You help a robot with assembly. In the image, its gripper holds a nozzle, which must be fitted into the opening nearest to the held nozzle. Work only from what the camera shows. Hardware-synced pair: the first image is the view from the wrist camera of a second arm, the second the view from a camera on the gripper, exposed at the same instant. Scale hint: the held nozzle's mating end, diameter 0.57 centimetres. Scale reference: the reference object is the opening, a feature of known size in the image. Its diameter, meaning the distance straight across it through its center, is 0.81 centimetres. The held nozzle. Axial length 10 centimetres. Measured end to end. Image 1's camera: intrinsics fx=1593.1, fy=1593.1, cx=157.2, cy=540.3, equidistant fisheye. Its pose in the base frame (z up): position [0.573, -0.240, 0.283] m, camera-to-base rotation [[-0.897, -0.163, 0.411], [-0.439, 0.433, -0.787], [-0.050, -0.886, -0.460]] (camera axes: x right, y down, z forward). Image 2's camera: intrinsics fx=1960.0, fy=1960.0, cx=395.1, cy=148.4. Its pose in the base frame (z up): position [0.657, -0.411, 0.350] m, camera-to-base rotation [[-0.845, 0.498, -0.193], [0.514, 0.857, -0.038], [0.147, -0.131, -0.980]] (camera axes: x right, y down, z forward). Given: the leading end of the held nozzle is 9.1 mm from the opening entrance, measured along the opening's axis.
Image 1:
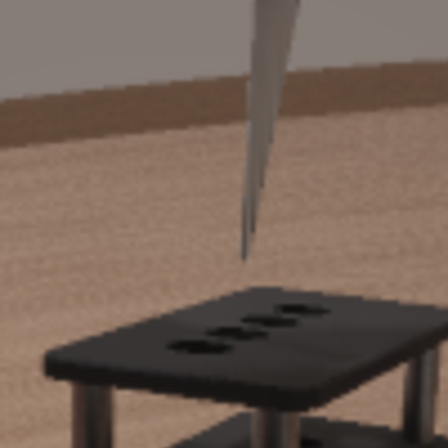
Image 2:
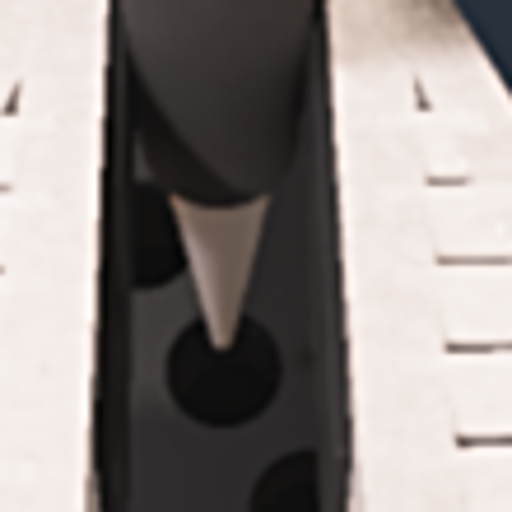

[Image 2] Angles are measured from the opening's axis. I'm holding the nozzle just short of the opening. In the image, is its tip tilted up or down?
Down

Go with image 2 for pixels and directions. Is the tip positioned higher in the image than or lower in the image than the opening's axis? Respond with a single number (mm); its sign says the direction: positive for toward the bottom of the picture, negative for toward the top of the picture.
-0.3

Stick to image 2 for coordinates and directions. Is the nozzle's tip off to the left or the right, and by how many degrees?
The left, 1.7°

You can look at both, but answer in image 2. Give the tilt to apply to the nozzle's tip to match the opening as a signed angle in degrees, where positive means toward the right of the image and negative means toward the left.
+1.7°
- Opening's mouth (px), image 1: (237, 333)
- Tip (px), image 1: (244, 260)
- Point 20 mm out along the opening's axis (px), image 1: (244, 172)
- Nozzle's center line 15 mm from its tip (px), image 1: (259, 139)
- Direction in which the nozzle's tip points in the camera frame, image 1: [-0.12, 0.95, 0.29]
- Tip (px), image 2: (222, 338)
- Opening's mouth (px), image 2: (223, 369)
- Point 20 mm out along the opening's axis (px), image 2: (211, 307)
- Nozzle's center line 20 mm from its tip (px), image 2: (221, 237)
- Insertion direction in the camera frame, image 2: [-0.05, 0.29, 0.96]
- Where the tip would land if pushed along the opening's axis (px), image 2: (227, 364)
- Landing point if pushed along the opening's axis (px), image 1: (240, 333)
